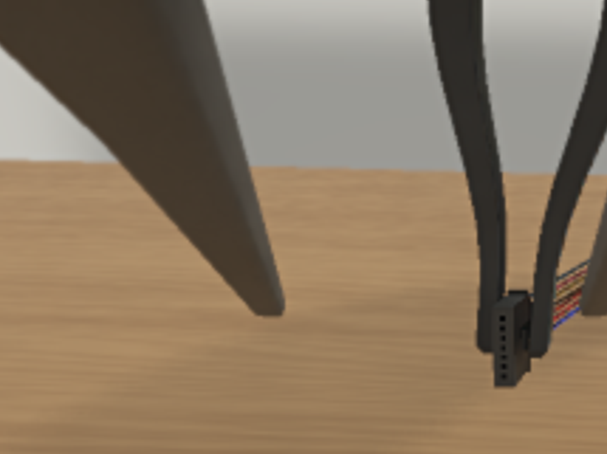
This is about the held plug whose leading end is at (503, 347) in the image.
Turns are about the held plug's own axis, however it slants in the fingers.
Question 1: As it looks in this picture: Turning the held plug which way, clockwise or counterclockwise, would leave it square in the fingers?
Clockwise

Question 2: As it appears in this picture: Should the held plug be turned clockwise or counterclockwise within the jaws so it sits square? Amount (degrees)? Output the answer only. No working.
Clockwise, 5°
